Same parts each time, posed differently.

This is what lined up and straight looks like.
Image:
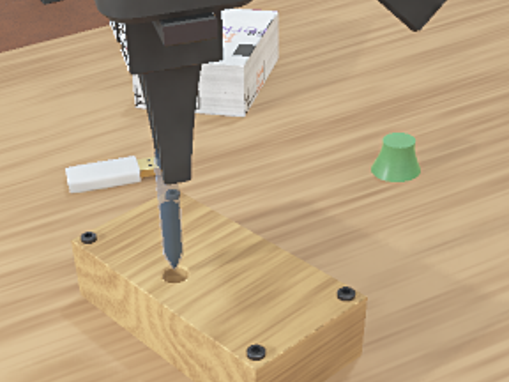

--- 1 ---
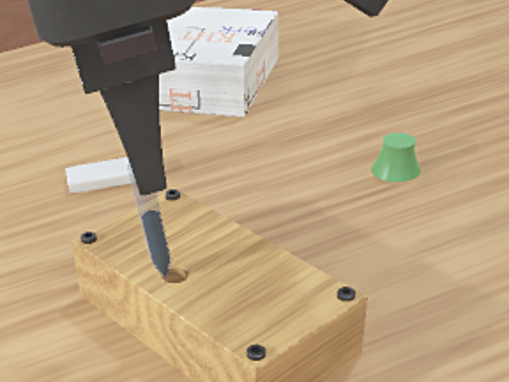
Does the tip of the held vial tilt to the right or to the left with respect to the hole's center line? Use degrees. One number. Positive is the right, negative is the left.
7
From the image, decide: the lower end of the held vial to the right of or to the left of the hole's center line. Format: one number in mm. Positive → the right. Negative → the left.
-4.0
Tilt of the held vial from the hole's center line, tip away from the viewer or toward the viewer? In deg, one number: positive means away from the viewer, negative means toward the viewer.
0
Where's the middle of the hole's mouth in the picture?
(175, 273)
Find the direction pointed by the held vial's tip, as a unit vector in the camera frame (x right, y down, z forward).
[0.20, 0.73, 0.66]

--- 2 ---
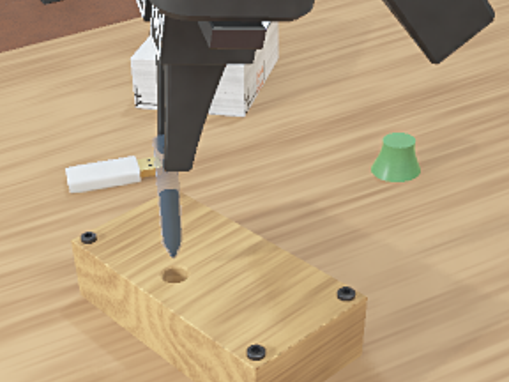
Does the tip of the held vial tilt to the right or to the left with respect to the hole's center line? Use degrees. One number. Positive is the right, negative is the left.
0
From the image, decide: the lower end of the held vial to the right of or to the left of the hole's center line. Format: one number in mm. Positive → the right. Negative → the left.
0.0
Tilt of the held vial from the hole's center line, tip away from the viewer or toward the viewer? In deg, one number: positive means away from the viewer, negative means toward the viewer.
0
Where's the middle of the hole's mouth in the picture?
(175, 273)
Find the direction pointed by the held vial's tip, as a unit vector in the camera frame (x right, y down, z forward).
[0.08, 0.74, 0.66]

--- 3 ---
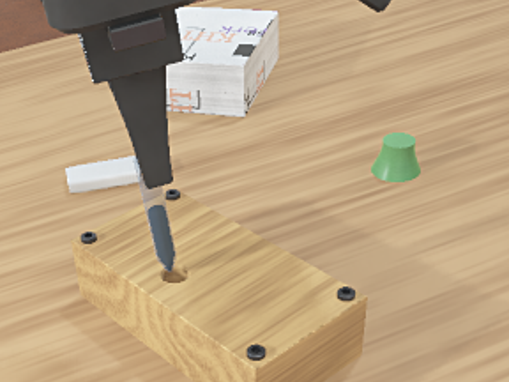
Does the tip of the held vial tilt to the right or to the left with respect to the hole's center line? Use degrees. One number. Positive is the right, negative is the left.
6
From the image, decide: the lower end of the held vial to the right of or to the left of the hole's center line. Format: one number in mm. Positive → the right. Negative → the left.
-2.0
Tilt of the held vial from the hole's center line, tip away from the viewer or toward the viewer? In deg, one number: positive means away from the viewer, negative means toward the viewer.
-1
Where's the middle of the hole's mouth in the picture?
(175, 273)
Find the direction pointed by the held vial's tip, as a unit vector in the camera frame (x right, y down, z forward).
[0.19, 0.74, 0.64]

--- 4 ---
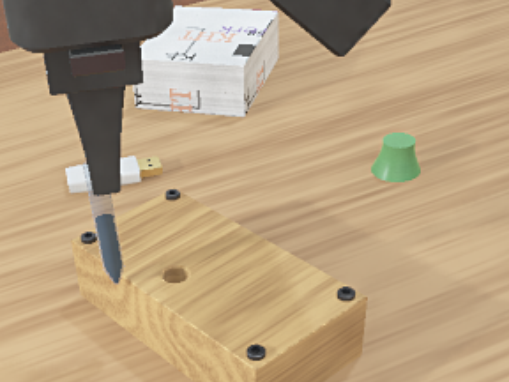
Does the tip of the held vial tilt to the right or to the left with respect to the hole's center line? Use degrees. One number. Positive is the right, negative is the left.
3
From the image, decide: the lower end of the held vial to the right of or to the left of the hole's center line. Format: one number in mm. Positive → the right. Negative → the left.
-22.9
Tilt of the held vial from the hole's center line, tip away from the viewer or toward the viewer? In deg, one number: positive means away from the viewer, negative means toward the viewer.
-8
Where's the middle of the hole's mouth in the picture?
(175, 273)
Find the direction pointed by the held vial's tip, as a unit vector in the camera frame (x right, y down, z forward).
[0.14, 0.82, 0.56]

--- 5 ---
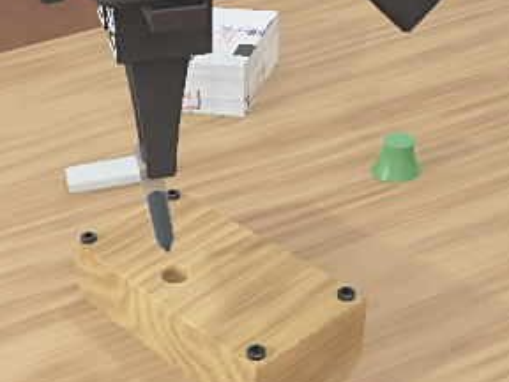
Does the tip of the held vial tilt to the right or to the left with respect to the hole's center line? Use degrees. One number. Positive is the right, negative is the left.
5
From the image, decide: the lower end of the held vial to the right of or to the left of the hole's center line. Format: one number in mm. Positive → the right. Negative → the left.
-2.1
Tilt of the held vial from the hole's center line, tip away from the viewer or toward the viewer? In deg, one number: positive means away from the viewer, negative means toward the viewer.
9
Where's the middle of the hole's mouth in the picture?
(175, 273)
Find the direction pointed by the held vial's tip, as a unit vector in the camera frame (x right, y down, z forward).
[0.16, 0.61, 0.77]

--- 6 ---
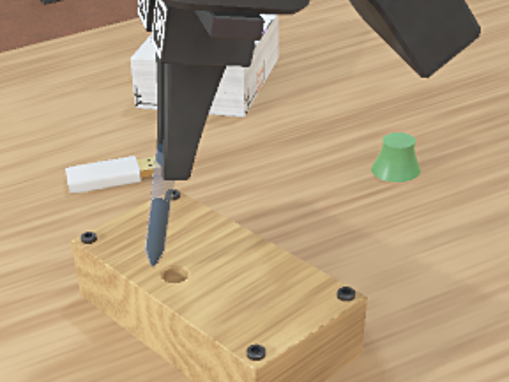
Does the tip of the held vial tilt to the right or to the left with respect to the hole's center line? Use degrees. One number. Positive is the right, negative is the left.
-11
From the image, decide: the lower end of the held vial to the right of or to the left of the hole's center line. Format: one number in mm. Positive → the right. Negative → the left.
-8.4
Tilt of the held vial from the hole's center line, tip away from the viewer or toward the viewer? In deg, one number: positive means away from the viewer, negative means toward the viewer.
-2
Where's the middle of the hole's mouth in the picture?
(175, 273)
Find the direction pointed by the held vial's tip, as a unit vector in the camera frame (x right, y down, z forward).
[-0.11, 0.77, 0.62]

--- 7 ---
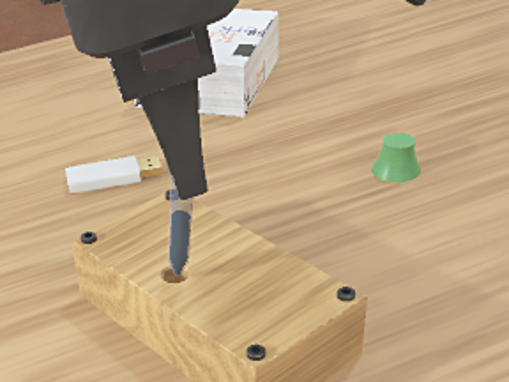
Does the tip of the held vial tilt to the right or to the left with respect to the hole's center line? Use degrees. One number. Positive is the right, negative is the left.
-6
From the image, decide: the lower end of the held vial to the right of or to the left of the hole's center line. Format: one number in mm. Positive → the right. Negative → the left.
0.9
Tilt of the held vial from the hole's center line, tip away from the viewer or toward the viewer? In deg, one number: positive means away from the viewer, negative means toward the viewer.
6
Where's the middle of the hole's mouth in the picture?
(175, 273)
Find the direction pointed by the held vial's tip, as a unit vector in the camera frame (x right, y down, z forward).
[-0.02, 0.68, 0.74]
